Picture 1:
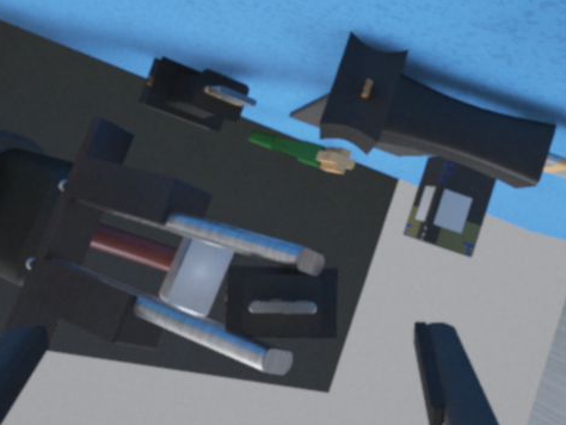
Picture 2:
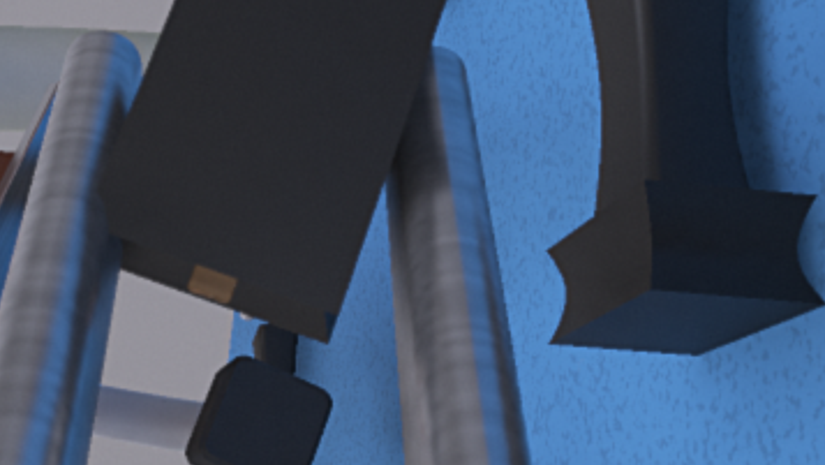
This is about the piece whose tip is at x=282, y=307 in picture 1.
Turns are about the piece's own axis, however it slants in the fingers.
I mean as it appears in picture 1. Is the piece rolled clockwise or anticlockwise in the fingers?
Anticlockwise
